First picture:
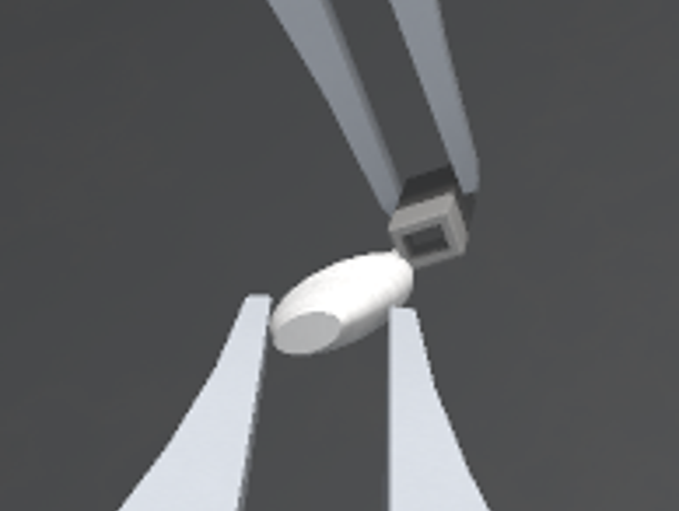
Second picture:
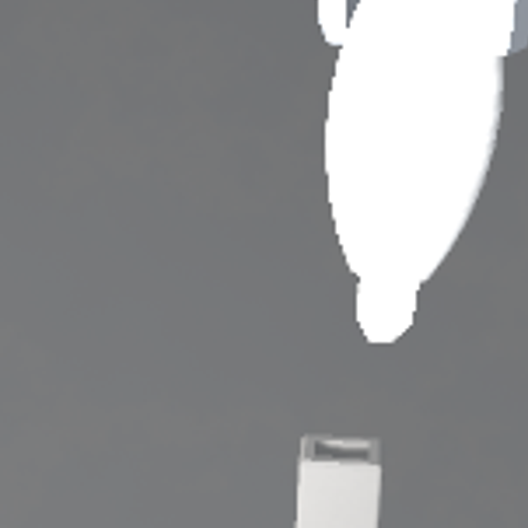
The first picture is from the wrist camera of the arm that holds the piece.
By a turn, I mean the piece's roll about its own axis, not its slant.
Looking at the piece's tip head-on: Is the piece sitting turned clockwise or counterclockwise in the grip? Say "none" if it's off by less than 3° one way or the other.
clockwise
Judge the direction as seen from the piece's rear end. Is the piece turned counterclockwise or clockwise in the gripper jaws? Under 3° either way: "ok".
counterclockwise
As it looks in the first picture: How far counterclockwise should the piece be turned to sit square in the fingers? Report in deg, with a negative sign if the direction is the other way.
-25
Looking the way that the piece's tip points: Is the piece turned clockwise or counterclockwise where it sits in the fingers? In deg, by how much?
25° counterclockwise
